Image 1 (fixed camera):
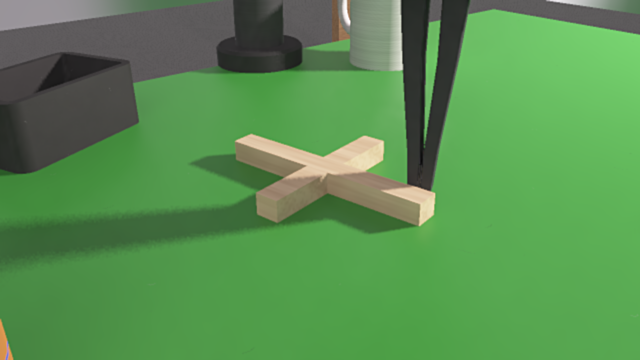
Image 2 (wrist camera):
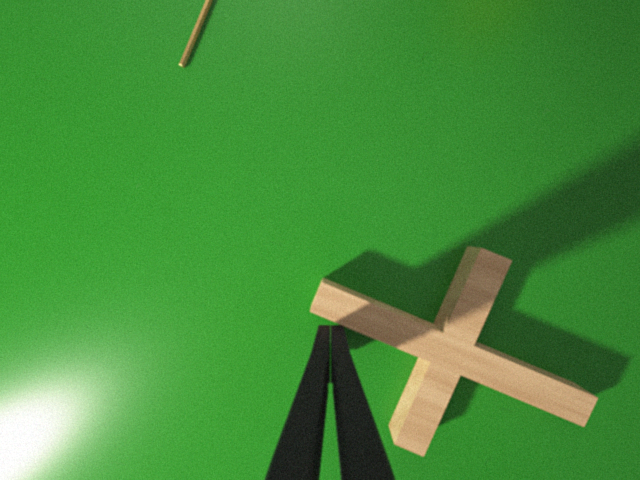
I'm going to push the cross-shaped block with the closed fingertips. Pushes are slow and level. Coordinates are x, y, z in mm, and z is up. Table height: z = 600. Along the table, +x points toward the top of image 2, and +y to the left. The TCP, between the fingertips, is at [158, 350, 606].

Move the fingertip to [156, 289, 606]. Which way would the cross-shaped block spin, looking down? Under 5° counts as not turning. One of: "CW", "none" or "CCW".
none

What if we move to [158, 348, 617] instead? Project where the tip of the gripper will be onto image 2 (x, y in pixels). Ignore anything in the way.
[335, 352]

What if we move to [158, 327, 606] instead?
[374, 344]
